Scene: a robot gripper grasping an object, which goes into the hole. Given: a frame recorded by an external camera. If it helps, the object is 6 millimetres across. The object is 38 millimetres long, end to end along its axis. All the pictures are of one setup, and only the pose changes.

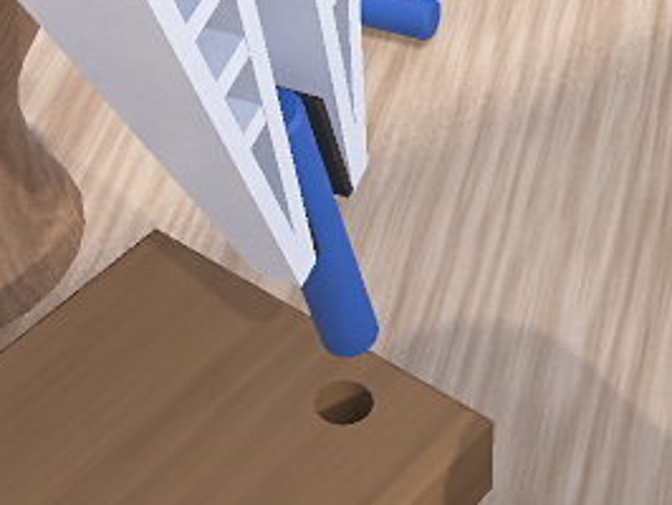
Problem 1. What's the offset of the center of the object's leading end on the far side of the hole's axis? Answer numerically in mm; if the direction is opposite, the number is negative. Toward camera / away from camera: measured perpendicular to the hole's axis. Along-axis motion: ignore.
-0.5
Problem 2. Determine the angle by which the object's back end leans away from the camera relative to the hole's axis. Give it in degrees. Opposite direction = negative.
-13
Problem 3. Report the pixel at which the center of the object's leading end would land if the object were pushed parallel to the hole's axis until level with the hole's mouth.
[353, 405]
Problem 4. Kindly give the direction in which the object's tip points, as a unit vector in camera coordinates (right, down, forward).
[0.24, 0.61, 0.75]
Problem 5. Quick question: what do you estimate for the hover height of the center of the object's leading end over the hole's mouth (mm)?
10.6 mm

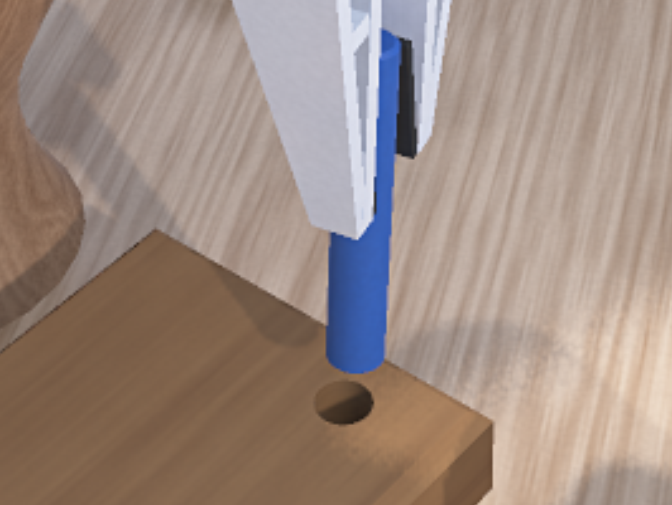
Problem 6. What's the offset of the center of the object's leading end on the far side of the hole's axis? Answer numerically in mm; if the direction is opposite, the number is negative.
-0.6
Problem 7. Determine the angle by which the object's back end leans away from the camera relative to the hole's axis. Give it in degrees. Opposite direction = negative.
6
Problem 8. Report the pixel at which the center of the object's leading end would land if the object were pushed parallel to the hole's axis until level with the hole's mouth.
[357, 405]
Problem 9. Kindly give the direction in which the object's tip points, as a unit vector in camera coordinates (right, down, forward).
[0.01, 0.85, 0.53]
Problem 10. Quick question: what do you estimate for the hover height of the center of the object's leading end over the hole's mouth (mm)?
7.2 mm

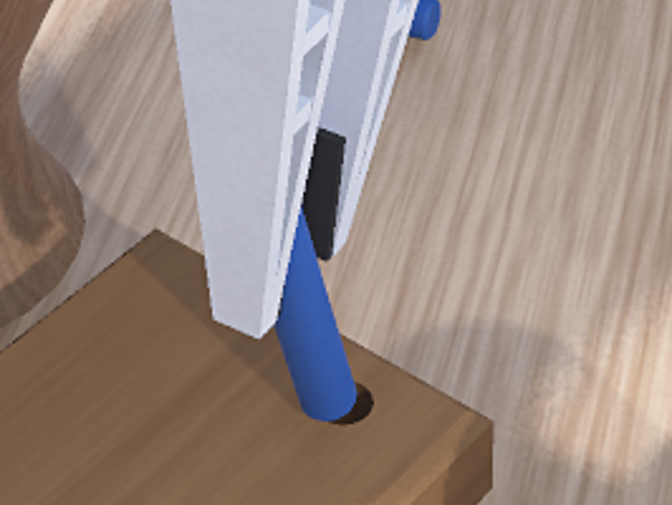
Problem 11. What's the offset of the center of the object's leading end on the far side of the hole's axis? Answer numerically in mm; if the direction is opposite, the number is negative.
-0.8
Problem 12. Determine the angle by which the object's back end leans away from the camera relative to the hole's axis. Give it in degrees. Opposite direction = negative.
-5
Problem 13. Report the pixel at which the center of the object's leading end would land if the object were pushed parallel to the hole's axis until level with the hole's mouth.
[329, 408]
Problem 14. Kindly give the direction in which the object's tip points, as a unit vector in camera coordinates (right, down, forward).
[0.23, 0.71, 0.67]
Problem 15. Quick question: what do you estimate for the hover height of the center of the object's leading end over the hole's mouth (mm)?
1.3 mm

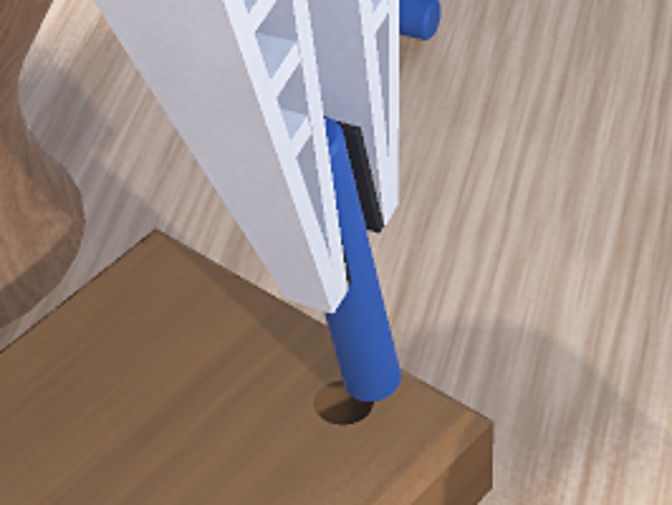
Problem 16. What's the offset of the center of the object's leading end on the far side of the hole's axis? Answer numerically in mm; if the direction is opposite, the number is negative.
0.3
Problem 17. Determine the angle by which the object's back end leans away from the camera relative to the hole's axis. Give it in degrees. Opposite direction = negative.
-7
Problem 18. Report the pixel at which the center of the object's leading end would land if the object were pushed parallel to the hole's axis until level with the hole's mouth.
[373, 399]
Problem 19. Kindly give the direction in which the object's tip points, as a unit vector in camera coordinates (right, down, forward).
[0.21, 0.69, 0.69]
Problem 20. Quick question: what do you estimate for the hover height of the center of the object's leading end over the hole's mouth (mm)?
2.8 mm

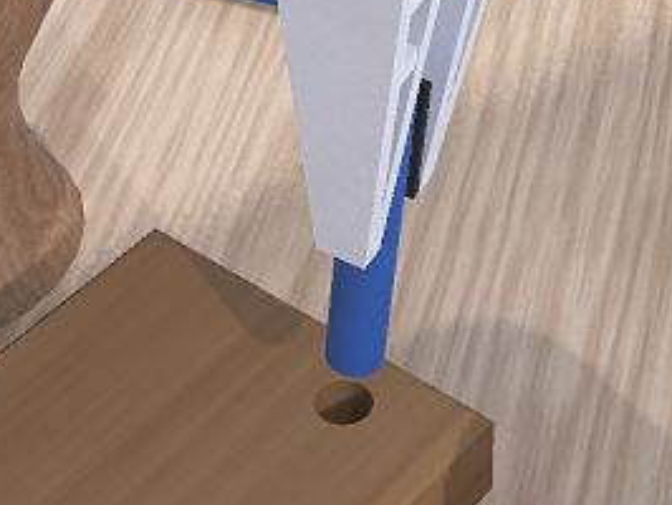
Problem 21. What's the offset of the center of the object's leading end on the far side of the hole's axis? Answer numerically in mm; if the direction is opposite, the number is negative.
-2.4
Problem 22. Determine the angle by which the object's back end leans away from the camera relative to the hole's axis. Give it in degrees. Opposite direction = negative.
-4
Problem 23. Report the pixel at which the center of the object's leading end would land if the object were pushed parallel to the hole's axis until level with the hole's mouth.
[357, 419]
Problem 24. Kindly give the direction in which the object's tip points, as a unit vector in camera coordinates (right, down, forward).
[-0.02, 0.74, 0.67]
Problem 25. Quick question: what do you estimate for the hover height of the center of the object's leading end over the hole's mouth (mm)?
9.2 mm

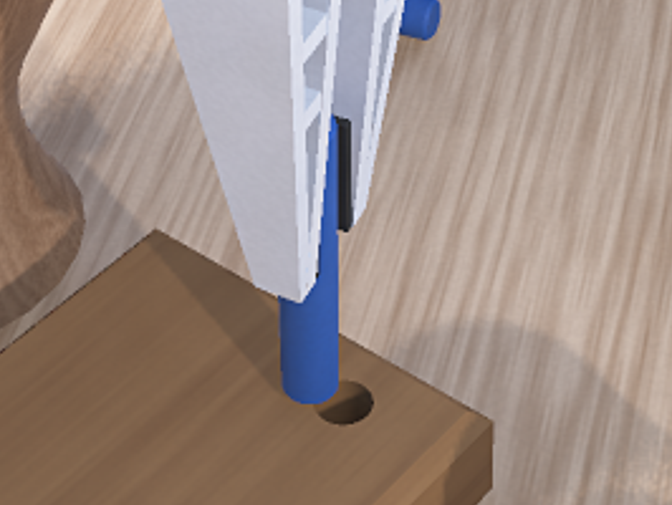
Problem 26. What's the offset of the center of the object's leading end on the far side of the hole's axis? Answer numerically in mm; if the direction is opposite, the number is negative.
1.7
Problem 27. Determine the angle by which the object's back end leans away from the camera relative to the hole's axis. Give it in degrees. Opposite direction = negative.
-4
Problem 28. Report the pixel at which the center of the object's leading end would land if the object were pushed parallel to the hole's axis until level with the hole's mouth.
[310, 392]
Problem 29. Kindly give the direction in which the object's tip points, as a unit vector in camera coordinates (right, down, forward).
[0.05, 0.74, 0.67]
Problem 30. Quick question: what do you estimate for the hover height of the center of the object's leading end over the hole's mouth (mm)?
1.1 mm

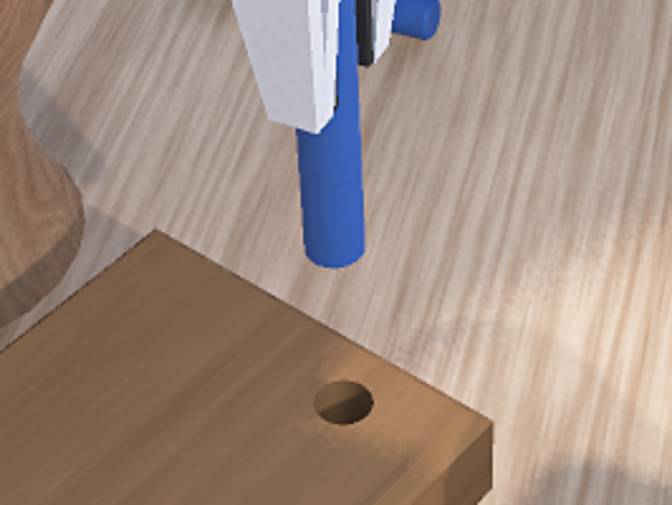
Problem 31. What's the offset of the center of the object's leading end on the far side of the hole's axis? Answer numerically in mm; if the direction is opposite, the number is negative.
0.0
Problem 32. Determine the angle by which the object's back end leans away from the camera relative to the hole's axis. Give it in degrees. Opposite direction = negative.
0
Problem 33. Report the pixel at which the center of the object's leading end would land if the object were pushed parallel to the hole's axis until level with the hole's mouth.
[343, 402]
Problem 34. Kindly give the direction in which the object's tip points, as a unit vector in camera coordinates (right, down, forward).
[0.08, 0.78, 0.62]
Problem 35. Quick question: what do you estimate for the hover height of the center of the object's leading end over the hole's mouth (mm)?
21.7 mm

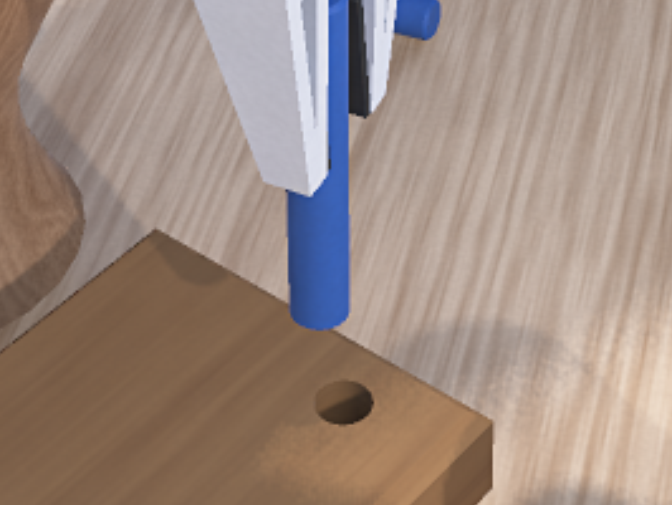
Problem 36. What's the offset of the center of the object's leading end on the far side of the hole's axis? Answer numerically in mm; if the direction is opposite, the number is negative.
-0.8
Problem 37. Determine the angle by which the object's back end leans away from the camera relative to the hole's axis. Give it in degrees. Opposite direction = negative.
4
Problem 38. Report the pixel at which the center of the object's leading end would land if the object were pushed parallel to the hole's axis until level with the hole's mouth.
[325, 408]
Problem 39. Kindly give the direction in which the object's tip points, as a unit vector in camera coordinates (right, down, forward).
[0.05, 0.82, 0.57]
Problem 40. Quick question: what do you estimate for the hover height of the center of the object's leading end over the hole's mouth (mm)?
14.0 mm
